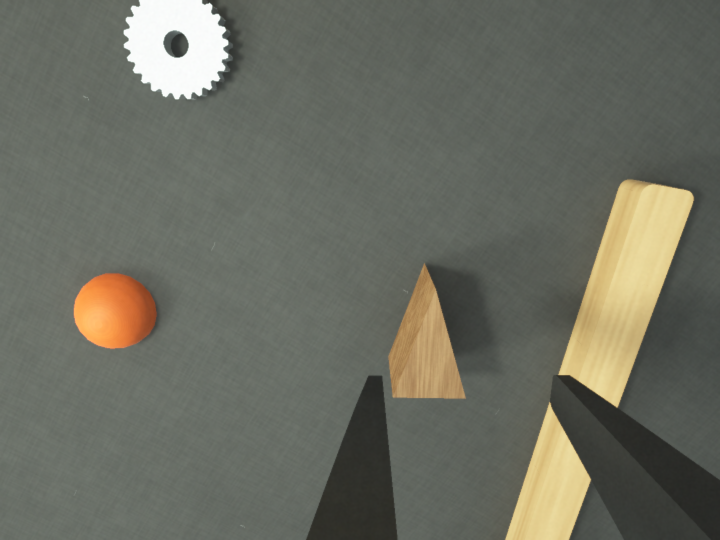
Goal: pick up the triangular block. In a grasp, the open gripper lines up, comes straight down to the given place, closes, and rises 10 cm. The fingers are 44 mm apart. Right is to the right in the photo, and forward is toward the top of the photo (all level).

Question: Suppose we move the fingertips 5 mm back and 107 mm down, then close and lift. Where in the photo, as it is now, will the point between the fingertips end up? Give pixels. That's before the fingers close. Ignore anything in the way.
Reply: [420, 279]

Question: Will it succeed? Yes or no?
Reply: Yes

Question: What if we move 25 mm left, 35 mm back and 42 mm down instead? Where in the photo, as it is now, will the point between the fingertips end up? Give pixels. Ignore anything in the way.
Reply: [368, 413]

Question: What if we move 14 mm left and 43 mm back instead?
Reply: [408, 523]

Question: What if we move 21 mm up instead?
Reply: [485, 437]

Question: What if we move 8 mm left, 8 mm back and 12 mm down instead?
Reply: [428, 390]

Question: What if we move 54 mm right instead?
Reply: [674, 389]

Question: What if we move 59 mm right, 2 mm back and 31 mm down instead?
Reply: [631, 346]

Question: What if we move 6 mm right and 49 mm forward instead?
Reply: [505, 200]

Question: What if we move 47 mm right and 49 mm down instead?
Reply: [571, 317]
